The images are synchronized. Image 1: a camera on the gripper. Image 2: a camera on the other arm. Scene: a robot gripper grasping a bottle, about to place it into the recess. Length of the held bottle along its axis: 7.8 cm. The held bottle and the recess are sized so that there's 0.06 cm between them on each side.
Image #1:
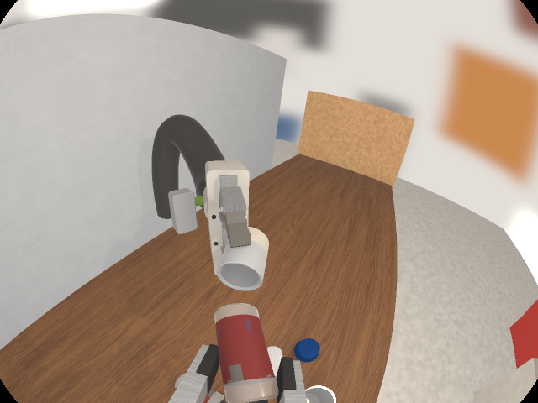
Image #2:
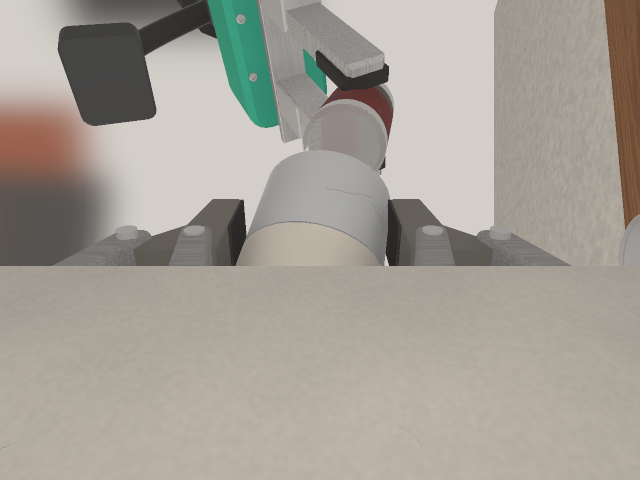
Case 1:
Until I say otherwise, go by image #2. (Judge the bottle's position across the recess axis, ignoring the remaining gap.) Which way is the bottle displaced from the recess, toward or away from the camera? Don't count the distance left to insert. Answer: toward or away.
away

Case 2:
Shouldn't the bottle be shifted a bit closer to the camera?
Yes

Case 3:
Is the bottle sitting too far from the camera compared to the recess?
Yes

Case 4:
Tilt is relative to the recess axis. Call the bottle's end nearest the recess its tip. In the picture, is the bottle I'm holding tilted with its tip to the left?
Yes

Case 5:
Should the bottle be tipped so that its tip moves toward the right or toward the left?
Its tip should move toward the right.

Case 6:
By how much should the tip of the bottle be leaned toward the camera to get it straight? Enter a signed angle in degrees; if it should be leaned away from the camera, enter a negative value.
-19°

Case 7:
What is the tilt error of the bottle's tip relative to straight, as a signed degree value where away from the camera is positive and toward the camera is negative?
-19°

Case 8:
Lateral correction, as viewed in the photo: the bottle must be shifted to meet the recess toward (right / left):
Left
